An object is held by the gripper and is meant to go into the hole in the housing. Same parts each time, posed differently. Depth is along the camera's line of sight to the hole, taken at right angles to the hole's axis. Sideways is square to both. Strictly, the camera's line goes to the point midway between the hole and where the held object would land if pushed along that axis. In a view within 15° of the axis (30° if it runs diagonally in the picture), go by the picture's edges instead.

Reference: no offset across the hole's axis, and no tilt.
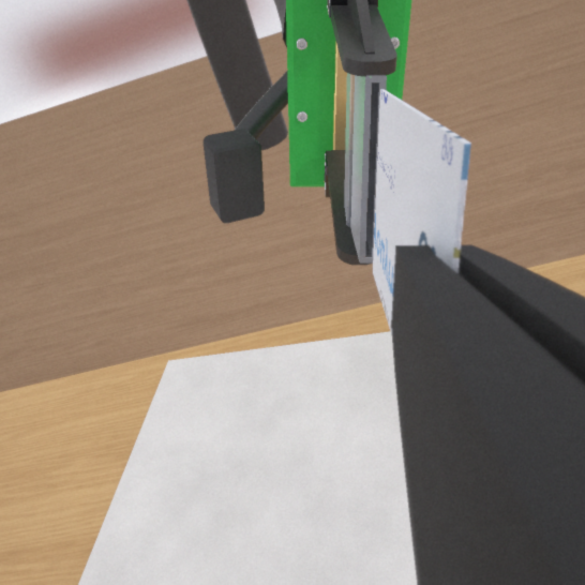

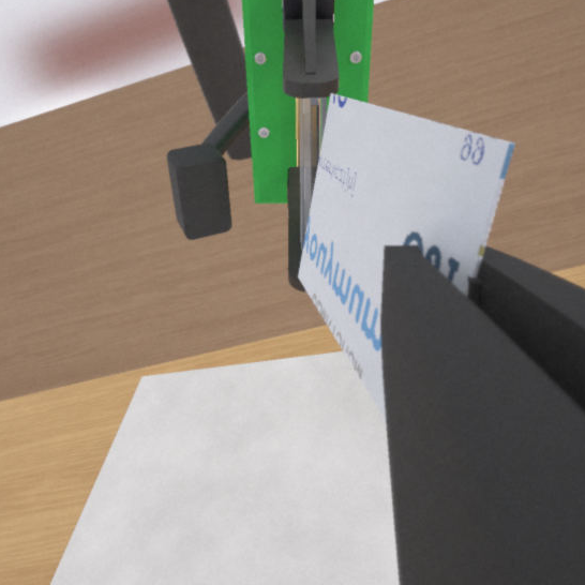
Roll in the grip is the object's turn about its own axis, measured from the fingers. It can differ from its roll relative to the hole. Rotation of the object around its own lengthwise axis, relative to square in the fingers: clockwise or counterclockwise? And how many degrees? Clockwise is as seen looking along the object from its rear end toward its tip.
clockwise, 10°
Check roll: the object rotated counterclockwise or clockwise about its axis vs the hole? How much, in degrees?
clockwise, 10°
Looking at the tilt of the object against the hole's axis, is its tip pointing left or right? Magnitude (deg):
left, 14°
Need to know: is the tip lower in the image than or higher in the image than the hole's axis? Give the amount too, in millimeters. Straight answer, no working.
higher, 4 mm
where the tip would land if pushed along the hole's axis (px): [314, 186]
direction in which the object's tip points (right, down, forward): [-0.23, -0.35, 0.91]

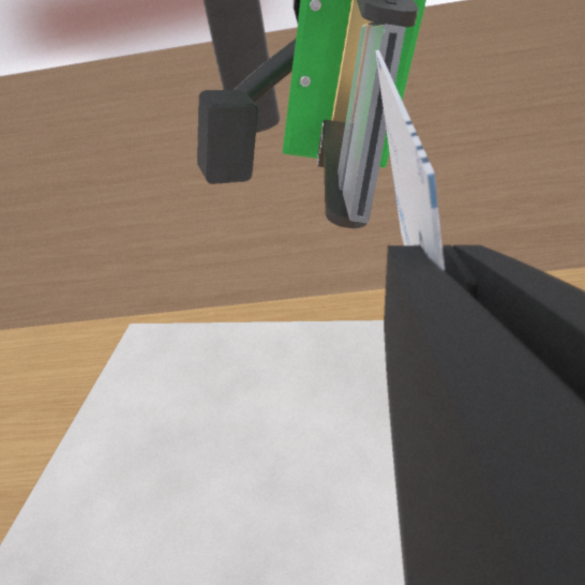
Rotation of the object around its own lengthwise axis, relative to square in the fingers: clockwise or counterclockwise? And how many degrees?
counterclockwise, 12°
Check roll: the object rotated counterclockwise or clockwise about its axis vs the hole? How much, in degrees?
counterclockwise, 20°
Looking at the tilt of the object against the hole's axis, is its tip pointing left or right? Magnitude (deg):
right, 2°
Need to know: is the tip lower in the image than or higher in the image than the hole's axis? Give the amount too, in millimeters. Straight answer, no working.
lower, 3 mm
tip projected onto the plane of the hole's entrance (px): [383, 140]
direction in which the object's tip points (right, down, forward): [0.04, -0.51, 0.86]

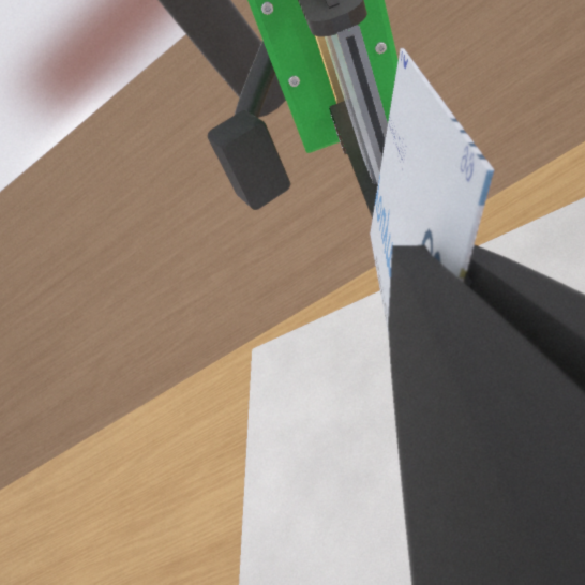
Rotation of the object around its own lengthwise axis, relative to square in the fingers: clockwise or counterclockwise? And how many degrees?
clockwise, 5°
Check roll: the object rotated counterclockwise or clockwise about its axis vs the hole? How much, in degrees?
clockwise, 25°
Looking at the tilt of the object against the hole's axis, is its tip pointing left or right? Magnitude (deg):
right, 4°
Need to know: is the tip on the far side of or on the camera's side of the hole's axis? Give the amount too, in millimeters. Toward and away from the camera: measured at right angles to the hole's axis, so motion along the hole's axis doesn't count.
far side, 3 mm
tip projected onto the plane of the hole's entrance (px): [381, 142]
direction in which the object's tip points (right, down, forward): [0.03, -0.51, 0.86]

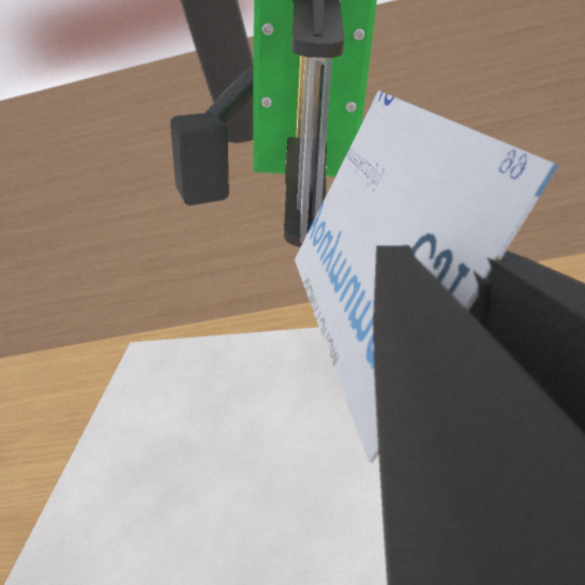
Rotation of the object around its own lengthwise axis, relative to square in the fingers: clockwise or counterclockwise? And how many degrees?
clockwise, 26°
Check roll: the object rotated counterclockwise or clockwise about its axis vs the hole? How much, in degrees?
clockwise, 22°
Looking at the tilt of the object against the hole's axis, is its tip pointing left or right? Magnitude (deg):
left, 9°
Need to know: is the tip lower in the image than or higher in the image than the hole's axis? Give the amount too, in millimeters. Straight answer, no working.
lower, 3 mm
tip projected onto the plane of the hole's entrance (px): [332, 165]
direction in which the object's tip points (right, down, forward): [-0.15, -0.39, 0.91]

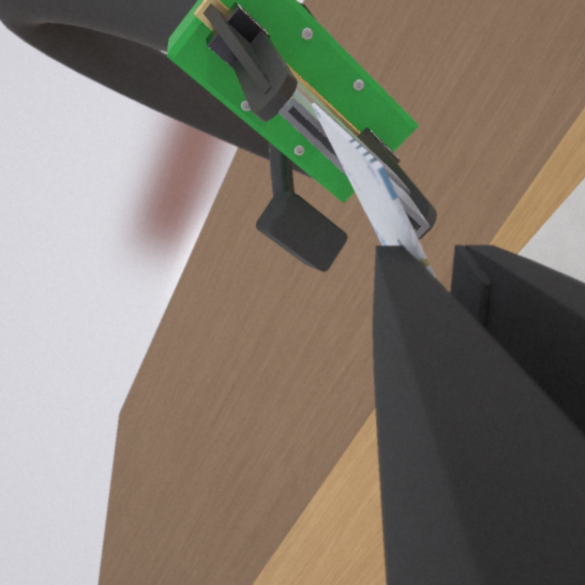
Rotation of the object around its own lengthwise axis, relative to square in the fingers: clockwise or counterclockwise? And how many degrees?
counterclockwise, 27°
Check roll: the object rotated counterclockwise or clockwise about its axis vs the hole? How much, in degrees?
clockwise, 20°
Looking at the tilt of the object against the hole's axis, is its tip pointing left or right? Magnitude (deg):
left, 5°
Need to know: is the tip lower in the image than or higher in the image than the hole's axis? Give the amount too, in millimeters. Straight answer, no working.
lower, 2 mm
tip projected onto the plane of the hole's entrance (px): [352, 179]
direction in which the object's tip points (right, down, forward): [-0.08, -0.36, 0.93]

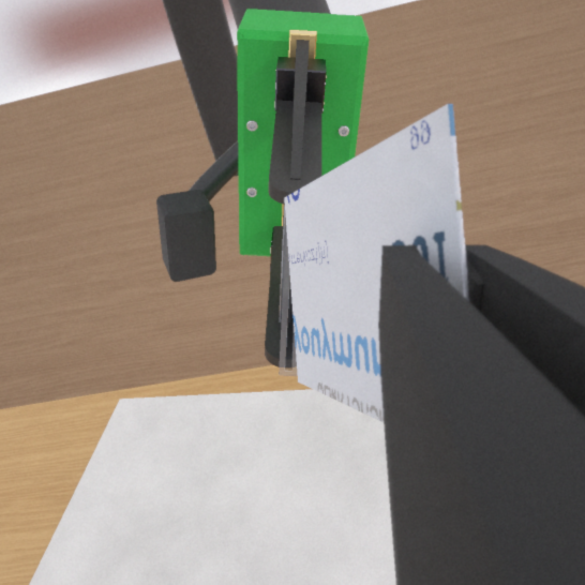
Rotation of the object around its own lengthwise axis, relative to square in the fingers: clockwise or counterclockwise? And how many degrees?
counterclockwise, 4°
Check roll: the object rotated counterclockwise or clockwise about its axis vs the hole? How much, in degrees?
counterclockwise, 4°
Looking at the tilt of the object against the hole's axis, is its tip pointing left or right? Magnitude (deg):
left, 17°
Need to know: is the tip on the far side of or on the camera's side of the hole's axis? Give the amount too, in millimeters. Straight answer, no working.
camera's side, 7 mm
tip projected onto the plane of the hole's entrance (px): [293, 274]
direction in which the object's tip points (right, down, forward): [-0.31, 0.05, 0.95]

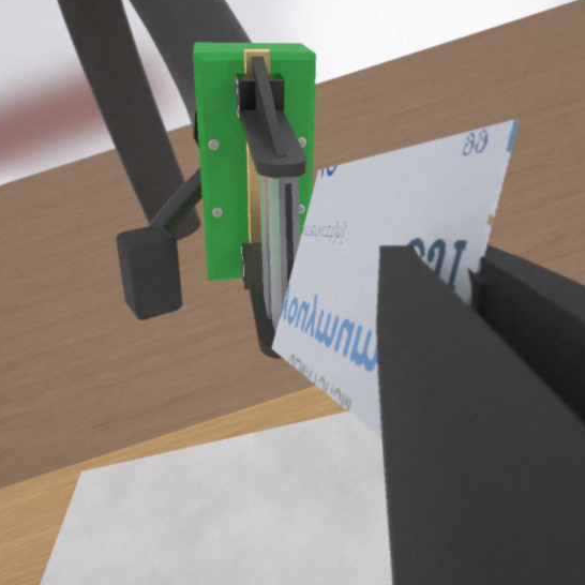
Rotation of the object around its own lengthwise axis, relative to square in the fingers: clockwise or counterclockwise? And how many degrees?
clockwise, 16°
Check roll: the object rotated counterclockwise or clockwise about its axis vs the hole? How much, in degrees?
clockwise, 19°
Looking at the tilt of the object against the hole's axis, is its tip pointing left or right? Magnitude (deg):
left, 12°
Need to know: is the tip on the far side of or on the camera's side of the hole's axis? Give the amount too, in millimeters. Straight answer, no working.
camera's side, 6 mm
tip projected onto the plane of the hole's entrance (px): [289, 249]
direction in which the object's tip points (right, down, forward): [-0.30, -0.07, 0.95]
